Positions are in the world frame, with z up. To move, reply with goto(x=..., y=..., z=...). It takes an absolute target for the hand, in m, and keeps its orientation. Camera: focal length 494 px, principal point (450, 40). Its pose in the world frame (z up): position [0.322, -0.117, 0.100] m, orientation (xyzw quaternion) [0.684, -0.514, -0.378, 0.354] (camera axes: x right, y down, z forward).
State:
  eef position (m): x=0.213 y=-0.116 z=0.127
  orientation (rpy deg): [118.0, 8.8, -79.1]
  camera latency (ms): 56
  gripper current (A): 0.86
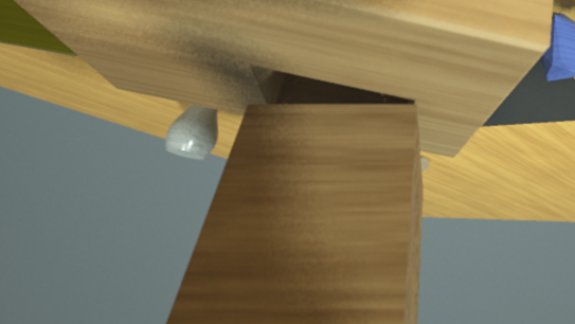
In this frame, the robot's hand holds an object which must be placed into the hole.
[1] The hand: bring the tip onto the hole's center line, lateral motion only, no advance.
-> goto(x=0.212, y=-0.111, z=0.127)
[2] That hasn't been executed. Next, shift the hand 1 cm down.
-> goto(x=0.213, y=-0.116, z=0.117)
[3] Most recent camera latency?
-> 56 ms
